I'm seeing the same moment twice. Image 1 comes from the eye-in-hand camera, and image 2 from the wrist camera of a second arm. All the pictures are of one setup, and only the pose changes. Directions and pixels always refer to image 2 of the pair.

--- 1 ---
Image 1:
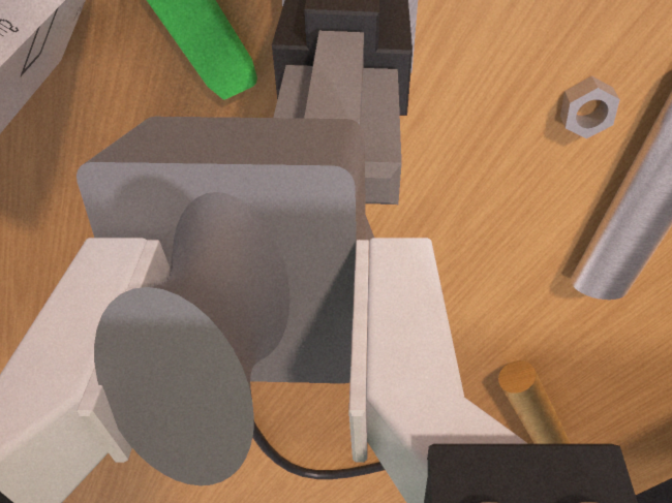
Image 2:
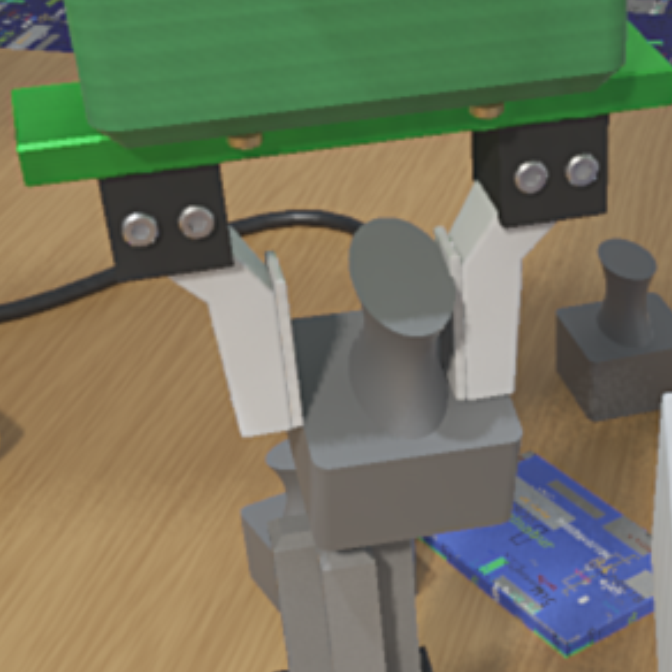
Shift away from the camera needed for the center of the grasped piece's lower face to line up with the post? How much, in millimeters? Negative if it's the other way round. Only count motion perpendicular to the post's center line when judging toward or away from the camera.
-1.4
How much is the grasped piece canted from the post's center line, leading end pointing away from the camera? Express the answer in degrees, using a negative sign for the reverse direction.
14.4
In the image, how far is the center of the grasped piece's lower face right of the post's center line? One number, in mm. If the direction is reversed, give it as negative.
11.2
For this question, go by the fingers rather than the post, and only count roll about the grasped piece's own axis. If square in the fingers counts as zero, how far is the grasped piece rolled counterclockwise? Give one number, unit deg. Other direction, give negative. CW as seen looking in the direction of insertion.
-0.2
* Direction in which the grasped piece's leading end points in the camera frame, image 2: [-0.10, 0.60, 0.79]

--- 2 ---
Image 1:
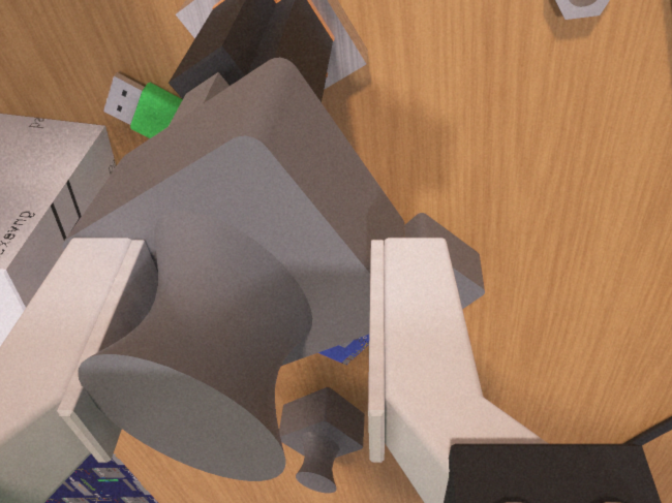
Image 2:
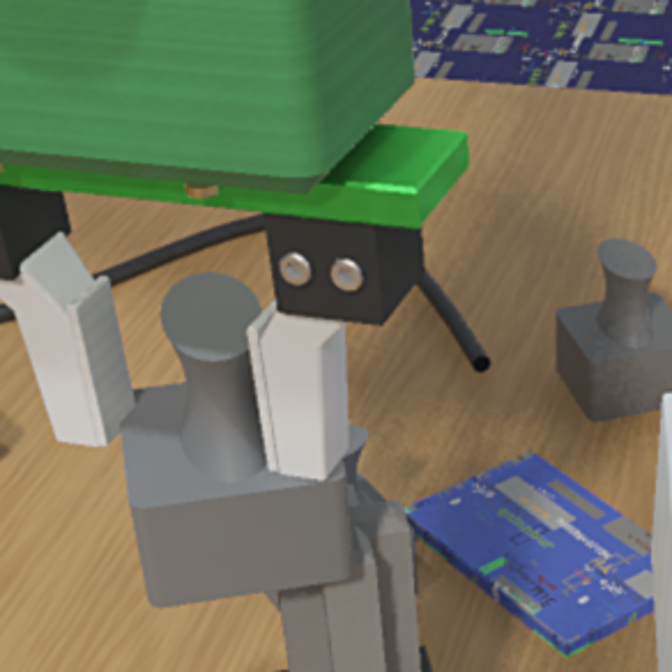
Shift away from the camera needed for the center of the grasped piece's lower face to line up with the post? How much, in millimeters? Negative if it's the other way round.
2.3
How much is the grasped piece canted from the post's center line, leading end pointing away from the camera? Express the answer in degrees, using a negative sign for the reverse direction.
1.9
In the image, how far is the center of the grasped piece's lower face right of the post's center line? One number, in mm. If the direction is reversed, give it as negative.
-17.1
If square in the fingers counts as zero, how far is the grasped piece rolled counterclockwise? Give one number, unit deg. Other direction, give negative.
31.4
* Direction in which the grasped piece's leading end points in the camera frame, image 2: [-0.02, 0.76, 0.65]

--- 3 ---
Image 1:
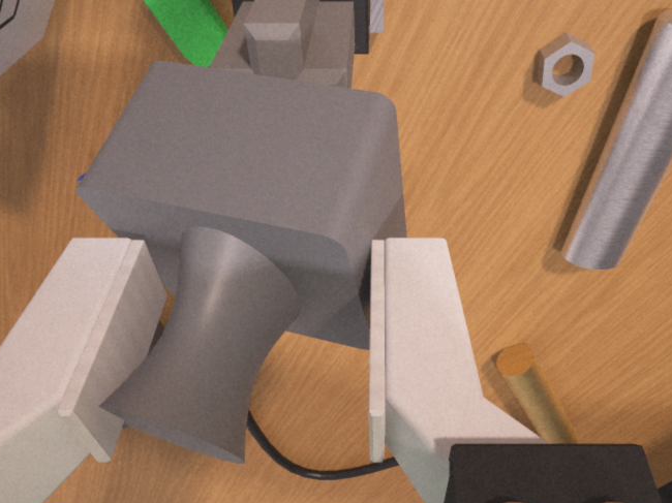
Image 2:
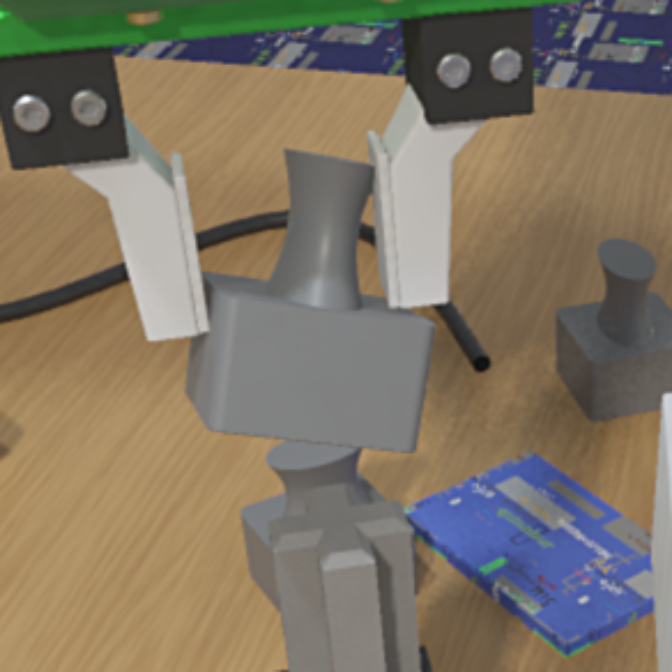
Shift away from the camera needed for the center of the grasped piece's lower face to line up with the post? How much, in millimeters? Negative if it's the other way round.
0.0
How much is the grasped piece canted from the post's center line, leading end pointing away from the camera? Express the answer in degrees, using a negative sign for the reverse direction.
-21.9
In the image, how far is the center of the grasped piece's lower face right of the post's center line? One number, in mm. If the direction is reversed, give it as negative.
-5.1
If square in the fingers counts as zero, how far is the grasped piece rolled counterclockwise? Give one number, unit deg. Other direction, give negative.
5.3
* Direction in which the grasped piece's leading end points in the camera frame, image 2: [-0.17, 0.95, 0.26]

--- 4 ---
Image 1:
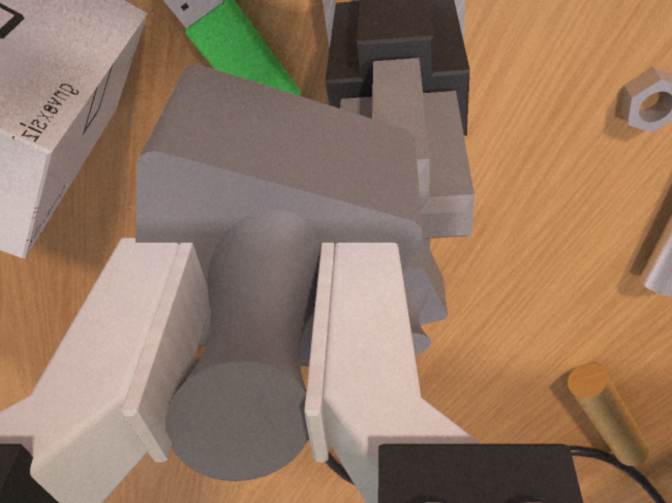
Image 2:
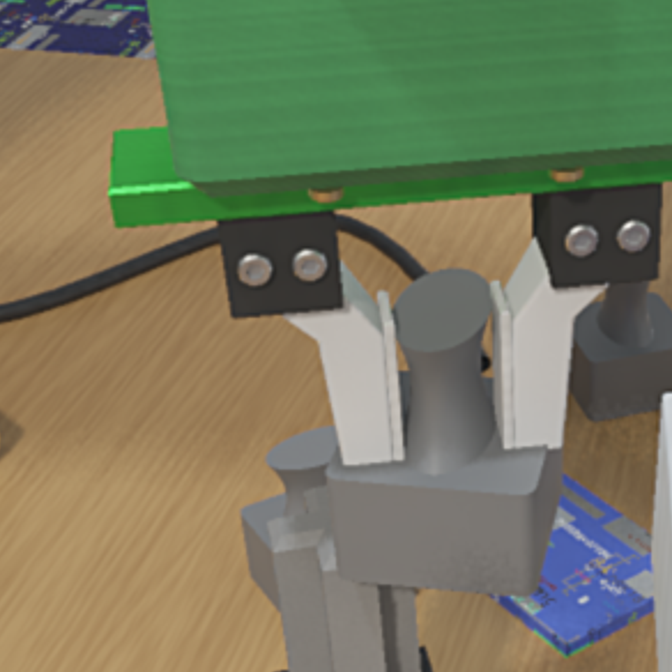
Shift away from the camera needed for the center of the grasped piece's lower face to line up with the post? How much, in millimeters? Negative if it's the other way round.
6.6
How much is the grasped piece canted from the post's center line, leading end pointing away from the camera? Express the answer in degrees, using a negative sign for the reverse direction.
-0.1
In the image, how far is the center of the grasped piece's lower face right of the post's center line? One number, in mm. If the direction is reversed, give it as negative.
20.6
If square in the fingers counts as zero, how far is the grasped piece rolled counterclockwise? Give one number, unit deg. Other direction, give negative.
-19.0
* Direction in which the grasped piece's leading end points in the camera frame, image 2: [0.01, 0.78, 0.63]

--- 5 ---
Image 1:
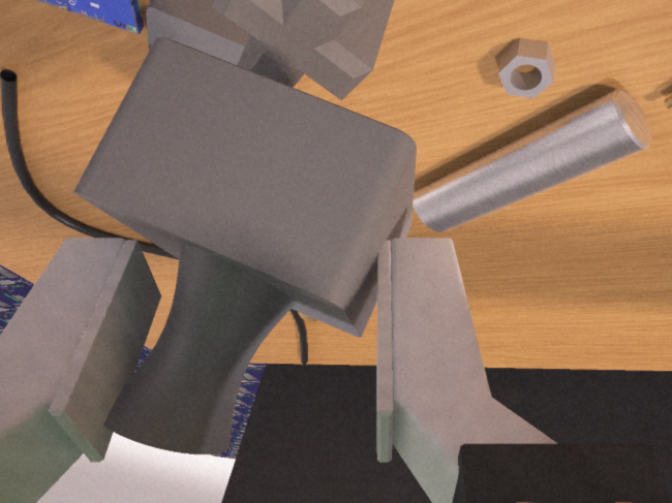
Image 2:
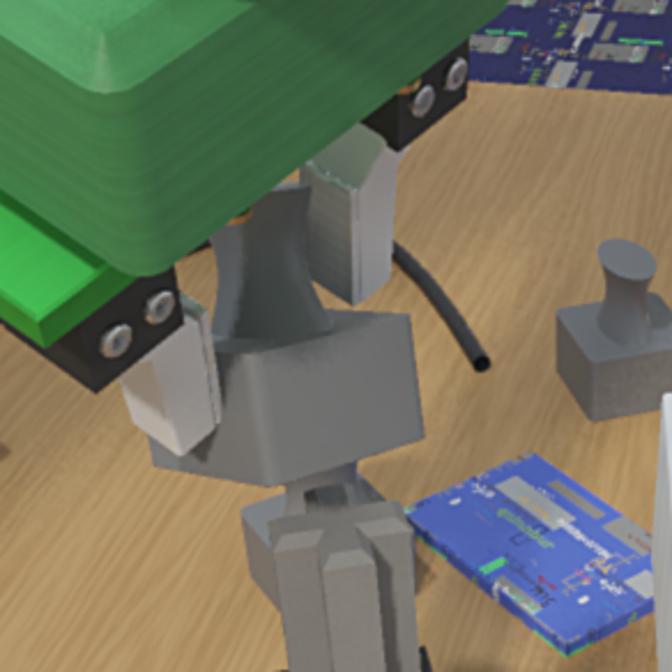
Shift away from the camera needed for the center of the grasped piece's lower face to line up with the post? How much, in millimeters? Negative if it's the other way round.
2.0
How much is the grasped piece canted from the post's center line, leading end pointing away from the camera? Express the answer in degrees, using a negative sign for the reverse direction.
-20.6
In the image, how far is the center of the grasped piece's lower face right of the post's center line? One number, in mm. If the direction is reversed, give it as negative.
-6.9
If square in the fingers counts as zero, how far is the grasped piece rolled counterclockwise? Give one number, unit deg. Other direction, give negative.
2.1
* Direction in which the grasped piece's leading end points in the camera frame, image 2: [0.10, 0.94, 0.32]
